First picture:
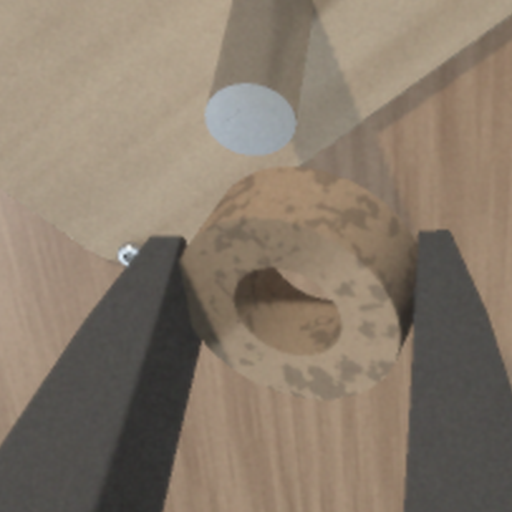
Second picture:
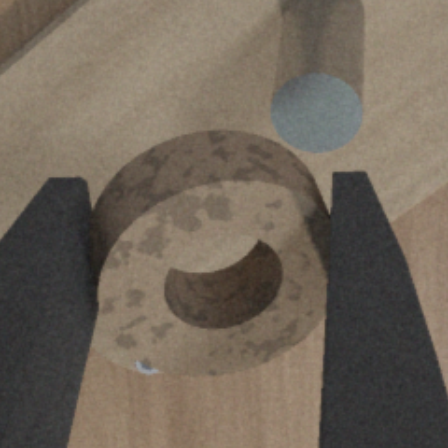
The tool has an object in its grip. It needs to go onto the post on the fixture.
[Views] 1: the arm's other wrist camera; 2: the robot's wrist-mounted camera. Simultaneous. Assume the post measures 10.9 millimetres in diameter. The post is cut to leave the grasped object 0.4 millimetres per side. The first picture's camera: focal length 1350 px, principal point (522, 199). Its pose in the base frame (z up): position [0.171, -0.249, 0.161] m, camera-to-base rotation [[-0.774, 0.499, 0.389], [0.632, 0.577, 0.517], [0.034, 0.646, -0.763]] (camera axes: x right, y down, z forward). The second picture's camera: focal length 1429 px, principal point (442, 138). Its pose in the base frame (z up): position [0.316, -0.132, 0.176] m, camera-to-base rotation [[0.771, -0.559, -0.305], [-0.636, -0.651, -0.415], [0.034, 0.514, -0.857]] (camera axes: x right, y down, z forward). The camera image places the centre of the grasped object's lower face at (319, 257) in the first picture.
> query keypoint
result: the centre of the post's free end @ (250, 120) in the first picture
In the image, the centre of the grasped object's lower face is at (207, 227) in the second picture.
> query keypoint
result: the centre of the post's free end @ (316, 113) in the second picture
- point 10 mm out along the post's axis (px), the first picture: (240, 172)
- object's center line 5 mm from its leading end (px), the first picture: (302, 287)
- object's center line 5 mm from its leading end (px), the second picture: (216, 256)
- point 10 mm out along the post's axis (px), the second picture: (312, 158)
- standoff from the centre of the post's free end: 24.1 mm
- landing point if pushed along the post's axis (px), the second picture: (229, 111)
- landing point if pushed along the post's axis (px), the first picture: (335, 122)
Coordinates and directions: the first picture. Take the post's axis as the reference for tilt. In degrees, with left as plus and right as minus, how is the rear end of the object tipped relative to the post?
+16°
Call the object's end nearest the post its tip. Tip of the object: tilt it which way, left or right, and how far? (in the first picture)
16° to the left
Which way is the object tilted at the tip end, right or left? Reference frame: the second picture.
Left
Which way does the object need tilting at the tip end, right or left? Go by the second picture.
Right
